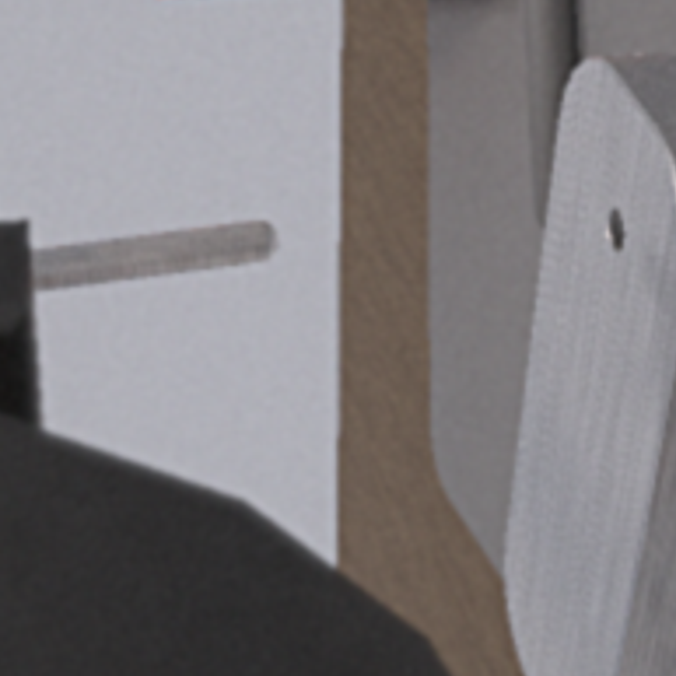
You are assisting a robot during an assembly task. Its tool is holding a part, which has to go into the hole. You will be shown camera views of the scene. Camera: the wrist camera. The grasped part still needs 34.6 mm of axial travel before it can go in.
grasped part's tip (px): (277, 238)
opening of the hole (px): (615, 230)
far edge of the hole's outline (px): (608, 231)
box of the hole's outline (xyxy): [608, 208, 623, 252]
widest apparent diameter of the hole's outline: 43 px
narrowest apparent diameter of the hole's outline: 15 px
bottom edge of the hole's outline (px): (617, 252)
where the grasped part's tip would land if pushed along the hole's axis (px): (619, 207)
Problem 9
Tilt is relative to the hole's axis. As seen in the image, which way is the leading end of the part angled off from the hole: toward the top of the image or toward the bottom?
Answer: top
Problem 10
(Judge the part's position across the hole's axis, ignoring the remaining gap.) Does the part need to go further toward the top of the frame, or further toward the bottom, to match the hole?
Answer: Further toward the bottom
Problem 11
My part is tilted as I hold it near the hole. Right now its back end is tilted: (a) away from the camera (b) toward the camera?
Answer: b
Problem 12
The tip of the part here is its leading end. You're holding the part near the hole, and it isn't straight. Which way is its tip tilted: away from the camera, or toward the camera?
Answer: away
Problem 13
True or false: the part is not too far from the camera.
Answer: True
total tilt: 6°
